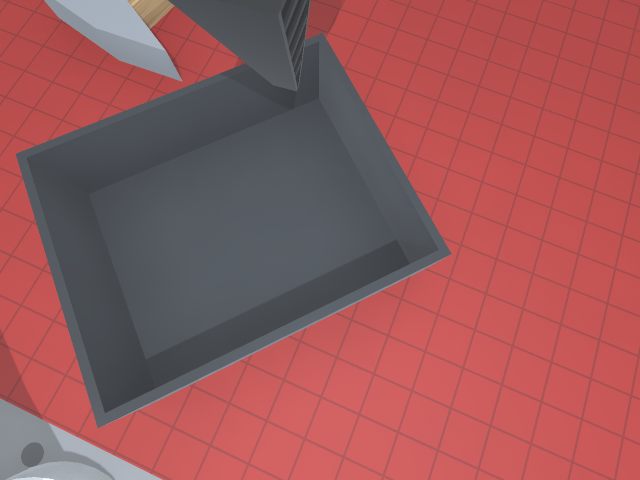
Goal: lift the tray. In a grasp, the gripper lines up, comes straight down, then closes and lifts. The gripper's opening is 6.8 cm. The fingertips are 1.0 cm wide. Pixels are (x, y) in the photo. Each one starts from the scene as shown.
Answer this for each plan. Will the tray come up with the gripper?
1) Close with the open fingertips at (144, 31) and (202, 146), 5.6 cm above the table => No.
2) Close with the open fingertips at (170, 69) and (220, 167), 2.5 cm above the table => Yes.
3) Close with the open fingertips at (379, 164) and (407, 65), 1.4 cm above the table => No.
